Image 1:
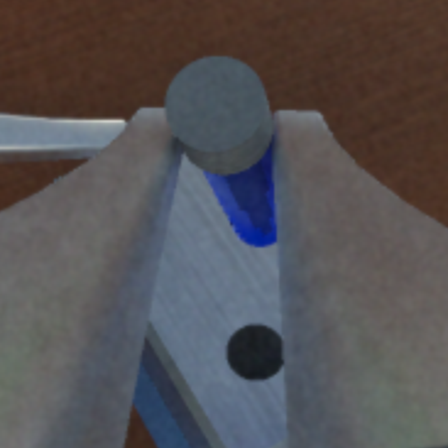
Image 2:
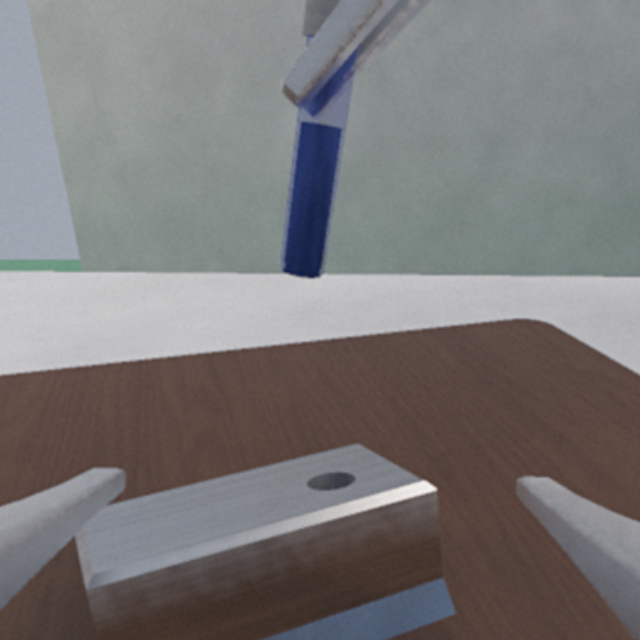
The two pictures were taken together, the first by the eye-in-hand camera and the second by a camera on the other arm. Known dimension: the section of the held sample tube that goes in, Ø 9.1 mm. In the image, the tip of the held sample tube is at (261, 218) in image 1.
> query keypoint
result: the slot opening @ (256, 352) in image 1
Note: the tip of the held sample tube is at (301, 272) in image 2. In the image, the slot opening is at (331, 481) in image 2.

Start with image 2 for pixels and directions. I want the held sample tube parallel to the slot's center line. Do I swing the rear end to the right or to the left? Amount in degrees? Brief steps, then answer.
Tip at (301, 272)
30 mm back along its center line: (323, 110)
If it were straight, that would be at (281, 110)
The difference has a component of 41.0 px to the right
At about 5.39 px/mm, that's 41.0 / 5.39 = 7.6 mm
Its rear end leans asin(7.6 / 30) = 15° that way, so its tip points to the left
Answer: 15 degrees left
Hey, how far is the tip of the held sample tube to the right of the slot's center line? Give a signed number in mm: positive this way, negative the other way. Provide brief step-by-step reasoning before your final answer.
Tip at (301, 272), slot at (331, 481)
Gap along the axis ≈ 45.4 mm
Pushed straight in, it lands at (327, 481)
Its miss has a component of 3.9 px to the left
Scale that way ≈ 4.5 px/mm
Offset = 3.9 / 4.5 = 0.9 mm
Answer: -0.9
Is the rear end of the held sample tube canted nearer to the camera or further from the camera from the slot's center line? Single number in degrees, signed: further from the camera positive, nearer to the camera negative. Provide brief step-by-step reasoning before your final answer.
If it were straight, the held sample tube would be seen about 86° from end-on
It's seen about 76° from end-on
Its rear end leans 86 - 76 = 10° nearer to the camera, so its tip points further from the camera
Answer: -10
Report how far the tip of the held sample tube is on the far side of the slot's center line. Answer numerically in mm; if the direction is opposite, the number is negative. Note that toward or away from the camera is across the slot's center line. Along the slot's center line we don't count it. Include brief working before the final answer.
Image 2: tip at (301, 272), slot at (331, 481)
Image 1: tip at (261, 218), slot at (256, 352)
Let g be the gap along the axis, d the offset away from image 2's camera, and s the offset to the right in image 2
s ≈ -0.9 mm
In image 2 it looks 42.5 mm out along the axis: 0.93 g + 0.36 d = 42.5
In image 1 it looks -0.1 mm across the axis (right is positive): 0.97 d + 0.23 s = -0.1
Solving: g = 45.7 mm, d = 0.1 mm
Answer: 0.1
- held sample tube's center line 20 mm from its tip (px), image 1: (246, 180)
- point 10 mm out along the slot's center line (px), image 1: (257, 327)
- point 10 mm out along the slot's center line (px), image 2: (326, 438)
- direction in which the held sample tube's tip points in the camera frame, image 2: [-0.16, 0.88, 0.45]
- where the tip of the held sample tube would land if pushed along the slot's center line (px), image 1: (255, 347)
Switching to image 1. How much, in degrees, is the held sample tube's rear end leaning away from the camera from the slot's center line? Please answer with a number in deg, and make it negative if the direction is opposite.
-17
